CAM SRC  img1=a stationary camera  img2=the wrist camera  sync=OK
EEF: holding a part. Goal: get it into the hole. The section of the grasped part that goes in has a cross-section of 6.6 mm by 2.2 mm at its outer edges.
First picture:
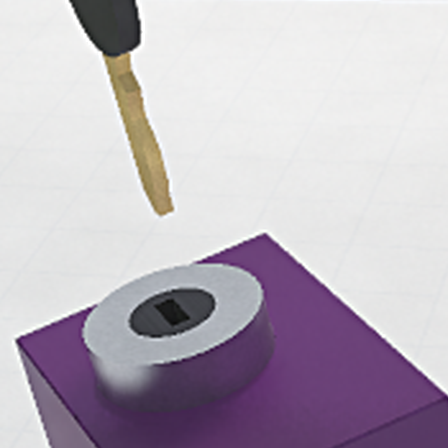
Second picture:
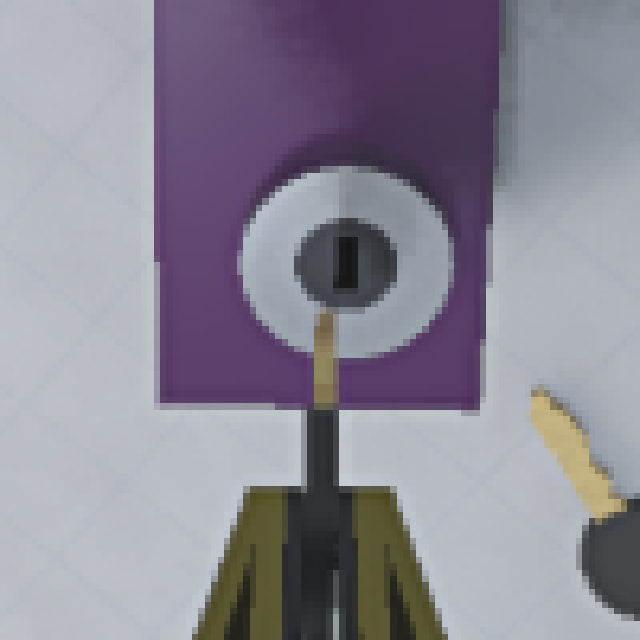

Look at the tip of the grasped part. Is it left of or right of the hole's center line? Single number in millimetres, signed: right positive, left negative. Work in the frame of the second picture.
-2.6
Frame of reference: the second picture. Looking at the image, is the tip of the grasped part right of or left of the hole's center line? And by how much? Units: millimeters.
left, 2.6 mm
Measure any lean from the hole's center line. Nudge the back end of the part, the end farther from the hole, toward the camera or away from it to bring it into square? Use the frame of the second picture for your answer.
Toward the camera
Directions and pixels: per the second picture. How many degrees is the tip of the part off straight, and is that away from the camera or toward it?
6°, toward the camera
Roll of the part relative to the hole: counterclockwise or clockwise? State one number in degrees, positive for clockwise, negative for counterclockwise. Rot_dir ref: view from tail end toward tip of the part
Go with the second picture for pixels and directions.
-1
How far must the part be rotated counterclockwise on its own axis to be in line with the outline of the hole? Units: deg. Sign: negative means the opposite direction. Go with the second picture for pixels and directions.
-1
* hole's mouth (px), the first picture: (172, 312)
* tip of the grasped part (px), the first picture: (164, 212)
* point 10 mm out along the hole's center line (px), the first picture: (154, 252)
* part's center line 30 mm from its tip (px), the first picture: (103, 10)
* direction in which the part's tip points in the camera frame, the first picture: [0.29, 0.90, 0.33]
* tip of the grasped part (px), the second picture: (325, 316)
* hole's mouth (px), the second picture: (346, 265)
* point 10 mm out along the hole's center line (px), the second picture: (347, 304)
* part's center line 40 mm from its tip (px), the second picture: (320, 563)
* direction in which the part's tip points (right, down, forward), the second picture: [0.02, -0.41, 0.91]
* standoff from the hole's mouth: 16.0 mm
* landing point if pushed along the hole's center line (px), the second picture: (325, 252)
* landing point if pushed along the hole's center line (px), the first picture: (193, 309)
